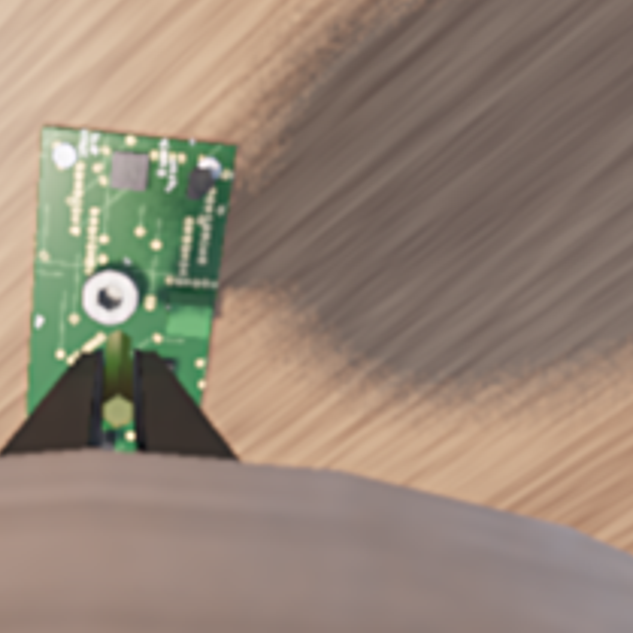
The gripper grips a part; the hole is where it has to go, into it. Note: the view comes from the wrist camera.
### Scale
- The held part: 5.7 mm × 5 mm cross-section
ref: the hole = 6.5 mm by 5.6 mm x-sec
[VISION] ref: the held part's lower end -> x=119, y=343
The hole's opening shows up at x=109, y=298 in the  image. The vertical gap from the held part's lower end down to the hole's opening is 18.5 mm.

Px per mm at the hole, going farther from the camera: 4.3
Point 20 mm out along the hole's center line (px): x=104, y=331
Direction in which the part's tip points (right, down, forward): [0.00, -0.29, 0.96]
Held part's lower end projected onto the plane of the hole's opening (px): x=123, y=311
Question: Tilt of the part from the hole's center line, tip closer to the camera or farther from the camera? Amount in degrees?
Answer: Farther, 4°
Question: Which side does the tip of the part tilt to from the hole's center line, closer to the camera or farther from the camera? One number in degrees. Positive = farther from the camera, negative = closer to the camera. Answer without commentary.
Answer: 4
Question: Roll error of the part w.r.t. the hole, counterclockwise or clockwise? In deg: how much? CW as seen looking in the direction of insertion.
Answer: Can't tell exactly from this view: probably between 9° clockwise and 20° counterclockwise. A closer look or another angle would help.
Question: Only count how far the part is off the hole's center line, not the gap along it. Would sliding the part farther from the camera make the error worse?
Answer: Yes
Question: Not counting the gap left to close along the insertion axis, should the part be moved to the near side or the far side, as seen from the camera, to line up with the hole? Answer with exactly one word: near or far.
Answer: near
